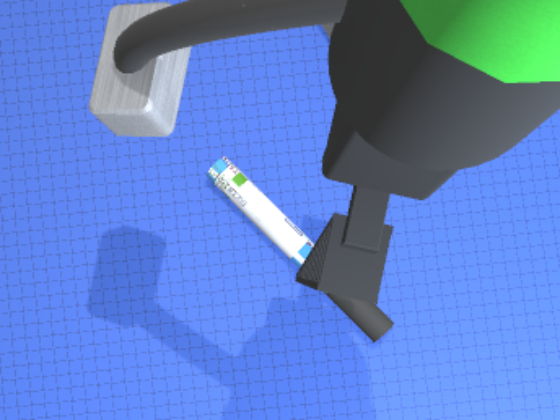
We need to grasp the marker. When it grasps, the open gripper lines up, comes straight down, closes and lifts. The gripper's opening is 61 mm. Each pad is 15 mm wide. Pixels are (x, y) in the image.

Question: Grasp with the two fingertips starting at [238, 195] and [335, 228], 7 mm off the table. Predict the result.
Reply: A finger hits the marker on the way in.
